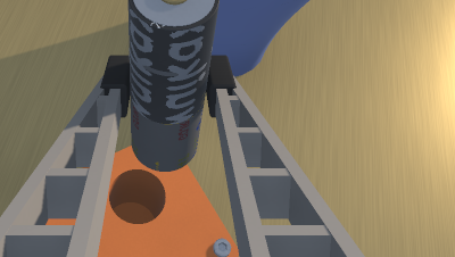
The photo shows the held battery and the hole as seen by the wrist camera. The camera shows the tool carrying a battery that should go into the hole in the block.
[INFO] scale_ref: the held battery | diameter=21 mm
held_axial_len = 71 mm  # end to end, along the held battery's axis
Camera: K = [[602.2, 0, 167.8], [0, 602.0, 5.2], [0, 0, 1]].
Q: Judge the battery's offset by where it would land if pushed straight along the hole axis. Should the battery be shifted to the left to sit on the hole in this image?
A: Yes

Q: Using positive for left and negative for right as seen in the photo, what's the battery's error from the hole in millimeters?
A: -5 mm

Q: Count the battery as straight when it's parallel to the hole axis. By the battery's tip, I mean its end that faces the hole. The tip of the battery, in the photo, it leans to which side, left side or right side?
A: right

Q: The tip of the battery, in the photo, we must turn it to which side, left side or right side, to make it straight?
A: left

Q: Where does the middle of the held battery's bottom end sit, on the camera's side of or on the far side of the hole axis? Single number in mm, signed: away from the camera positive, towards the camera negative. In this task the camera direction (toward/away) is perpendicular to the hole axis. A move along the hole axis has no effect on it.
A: -1

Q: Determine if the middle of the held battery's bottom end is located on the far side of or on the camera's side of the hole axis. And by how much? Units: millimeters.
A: Camera's side, 1 mm

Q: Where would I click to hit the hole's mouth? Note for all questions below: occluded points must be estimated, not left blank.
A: (137, 195)

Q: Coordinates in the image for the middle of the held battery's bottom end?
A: (164, 141)

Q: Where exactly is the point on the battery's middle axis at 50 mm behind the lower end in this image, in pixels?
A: (170, 46)

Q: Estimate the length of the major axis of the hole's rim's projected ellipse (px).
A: 57 px

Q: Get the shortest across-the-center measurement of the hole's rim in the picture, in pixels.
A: 54 px

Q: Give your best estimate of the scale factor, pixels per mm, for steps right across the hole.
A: 2.6

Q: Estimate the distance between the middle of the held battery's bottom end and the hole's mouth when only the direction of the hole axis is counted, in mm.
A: 48 mm

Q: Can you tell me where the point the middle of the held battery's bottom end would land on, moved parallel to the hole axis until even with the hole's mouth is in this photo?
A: (148, 201)

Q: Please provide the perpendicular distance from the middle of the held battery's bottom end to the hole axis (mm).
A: 5 mm
